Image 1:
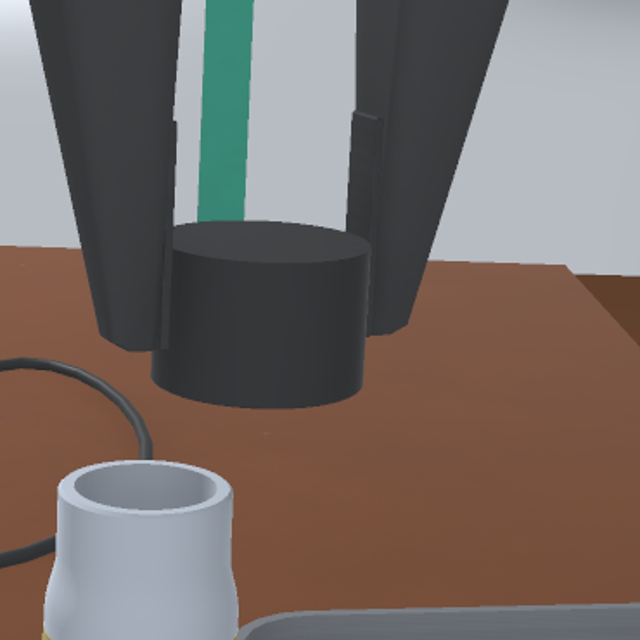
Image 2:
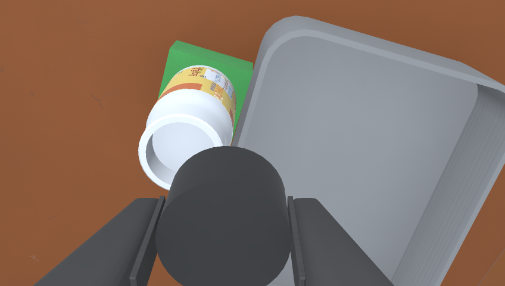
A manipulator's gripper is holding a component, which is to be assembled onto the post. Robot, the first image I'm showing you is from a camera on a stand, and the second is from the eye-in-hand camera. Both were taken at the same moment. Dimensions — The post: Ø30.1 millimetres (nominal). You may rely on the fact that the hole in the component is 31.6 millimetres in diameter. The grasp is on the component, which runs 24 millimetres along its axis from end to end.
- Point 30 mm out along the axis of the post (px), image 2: [166, 197]
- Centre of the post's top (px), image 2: [181, 155]
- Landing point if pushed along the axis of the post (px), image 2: [230, 172]
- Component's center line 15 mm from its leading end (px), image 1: [260, 294]
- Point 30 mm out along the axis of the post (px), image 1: [152, 316]
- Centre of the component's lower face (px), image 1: [256, 380]

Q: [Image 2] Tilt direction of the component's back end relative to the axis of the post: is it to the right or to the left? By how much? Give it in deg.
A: 0°
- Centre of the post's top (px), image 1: [145, 486]
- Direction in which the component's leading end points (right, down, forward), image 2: [0.00, -0.37, 0.93]
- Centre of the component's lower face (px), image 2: [227, 198]

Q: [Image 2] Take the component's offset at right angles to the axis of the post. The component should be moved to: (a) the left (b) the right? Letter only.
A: a

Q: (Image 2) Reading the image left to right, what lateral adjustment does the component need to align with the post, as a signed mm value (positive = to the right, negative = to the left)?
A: -18.1 mm

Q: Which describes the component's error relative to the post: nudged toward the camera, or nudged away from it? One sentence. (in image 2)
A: It's nudged away from the camera.

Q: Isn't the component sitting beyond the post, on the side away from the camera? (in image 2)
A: Yes
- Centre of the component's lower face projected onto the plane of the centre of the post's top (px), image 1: [251, 487]

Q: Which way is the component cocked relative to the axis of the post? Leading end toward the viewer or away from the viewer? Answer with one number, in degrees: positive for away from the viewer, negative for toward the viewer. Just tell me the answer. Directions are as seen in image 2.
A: 0
